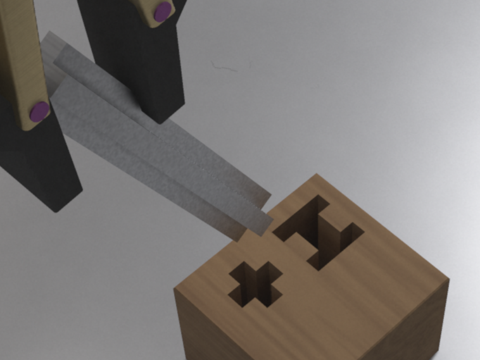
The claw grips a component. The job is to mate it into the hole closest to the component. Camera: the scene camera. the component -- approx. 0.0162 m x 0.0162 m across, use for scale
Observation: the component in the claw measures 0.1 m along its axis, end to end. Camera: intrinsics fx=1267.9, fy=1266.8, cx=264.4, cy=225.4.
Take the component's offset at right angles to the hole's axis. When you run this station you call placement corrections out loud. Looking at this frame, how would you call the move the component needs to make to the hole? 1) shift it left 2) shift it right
2
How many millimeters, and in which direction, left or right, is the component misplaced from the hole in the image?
1 mm, left
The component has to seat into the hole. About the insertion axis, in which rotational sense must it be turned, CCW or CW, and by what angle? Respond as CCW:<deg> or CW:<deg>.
CW:2
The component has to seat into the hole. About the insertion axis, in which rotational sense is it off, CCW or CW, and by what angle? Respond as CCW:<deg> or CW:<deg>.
CCW:2
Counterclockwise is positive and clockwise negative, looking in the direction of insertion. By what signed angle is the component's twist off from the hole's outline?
+2°
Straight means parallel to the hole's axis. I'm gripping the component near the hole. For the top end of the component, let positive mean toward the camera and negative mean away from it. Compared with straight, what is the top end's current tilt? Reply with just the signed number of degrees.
14
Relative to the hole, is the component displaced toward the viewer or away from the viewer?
Away from the viewer
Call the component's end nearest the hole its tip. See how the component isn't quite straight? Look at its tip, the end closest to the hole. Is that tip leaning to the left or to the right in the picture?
Right
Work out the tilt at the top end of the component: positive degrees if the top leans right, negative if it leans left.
-24°
